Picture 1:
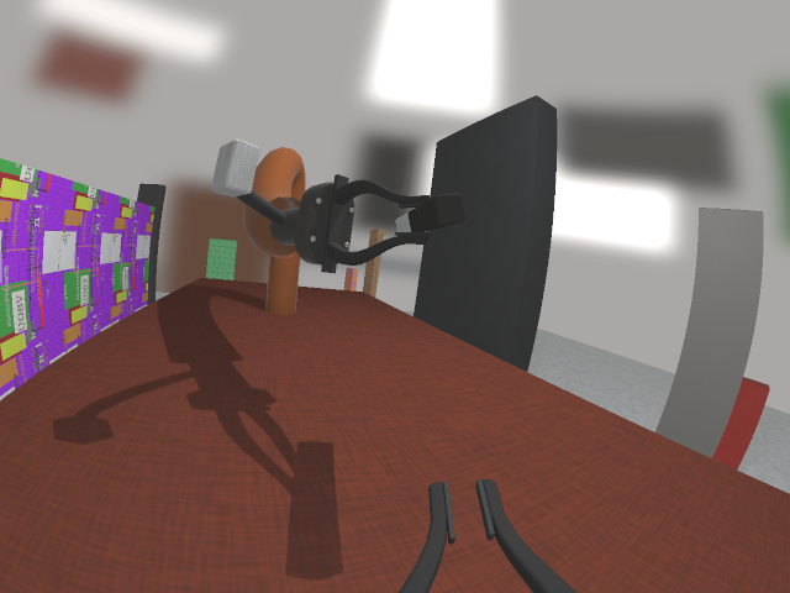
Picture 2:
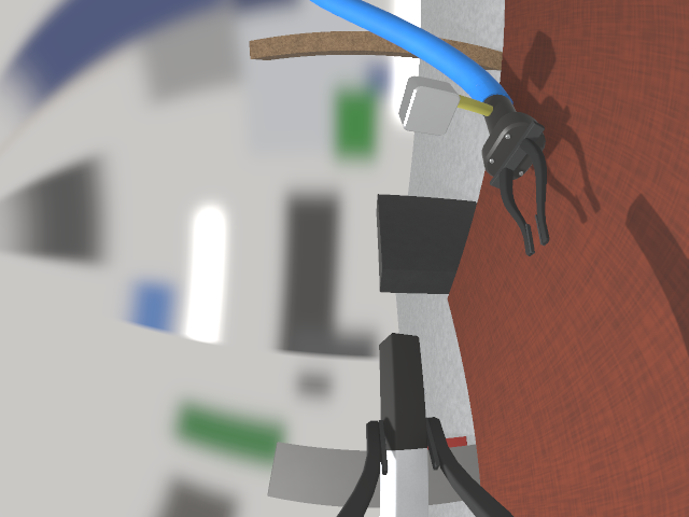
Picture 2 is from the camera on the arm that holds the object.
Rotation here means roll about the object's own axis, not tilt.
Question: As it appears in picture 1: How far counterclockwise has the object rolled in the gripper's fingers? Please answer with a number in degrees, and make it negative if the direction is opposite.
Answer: 18.4
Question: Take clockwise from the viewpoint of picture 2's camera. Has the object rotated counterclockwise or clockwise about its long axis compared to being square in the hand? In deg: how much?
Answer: Clockwise, 18.4 degrees
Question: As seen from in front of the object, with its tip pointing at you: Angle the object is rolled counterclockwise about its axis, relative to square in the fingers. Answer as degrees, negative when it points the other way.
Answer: 18.4
